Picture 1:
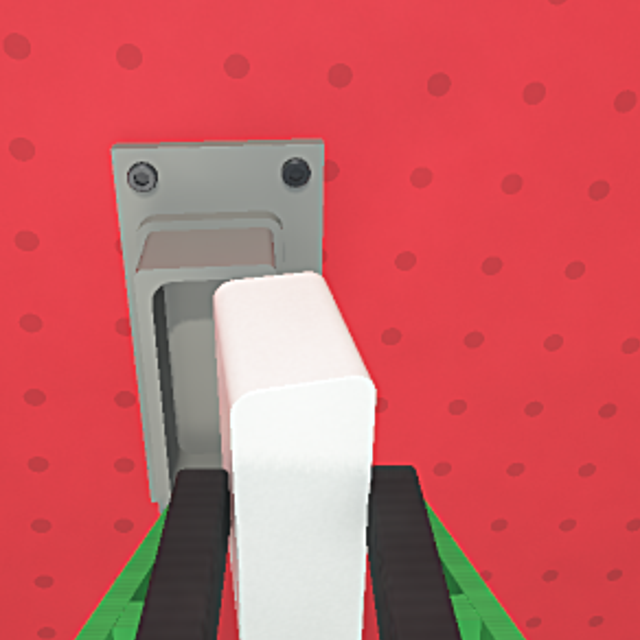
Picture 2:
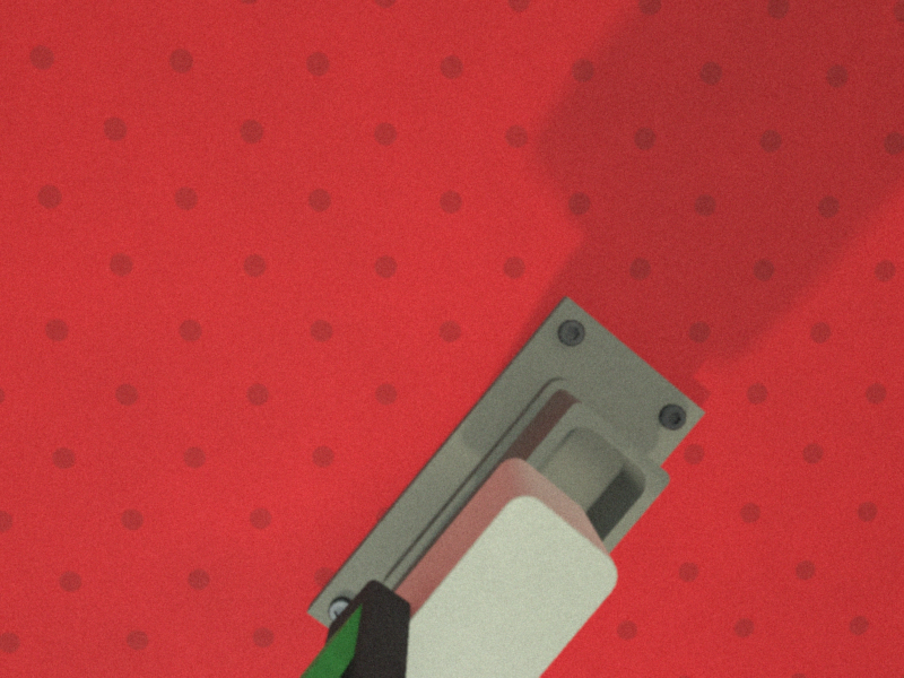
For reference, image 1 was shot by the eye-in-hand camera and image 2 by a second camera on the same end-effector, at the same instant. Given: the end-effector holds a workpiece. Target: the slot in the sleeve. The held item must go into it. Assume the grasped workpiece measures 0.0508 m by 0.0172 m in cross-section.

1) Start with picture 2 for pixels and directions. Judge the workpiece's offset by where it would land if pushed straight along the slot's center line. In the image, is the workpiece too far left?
Yes

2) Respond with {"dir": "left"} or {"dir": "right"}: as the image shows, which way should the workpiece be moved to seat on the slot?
{"dir": "right"}

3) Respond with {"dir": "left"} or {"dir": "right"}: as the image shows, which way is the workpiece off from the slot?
{"dir": "left"}

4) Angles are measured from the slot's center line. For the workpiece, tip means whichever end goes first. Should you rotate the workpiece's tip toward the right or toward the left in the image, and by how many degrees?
Toward the left, 4°

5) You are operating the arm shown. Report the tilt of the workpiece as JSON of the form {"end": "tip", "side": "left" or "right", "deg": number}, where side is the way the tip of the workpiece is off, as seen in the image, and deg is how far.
{"end": "tip", "side": "right", "deg": 4}

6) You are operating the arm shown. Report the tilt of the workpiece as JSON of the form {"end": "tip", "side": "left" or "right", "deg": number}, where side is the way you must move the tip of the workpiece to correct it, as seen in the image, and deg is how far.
{"end": "tip", "side": "left", "deg": 4}

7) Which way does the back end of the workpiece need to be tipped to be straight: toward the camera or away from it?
The back end needs to be tipped away from the camera.

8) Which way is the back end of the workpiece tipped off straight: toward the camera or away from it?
The back end is tipped toward the camera.
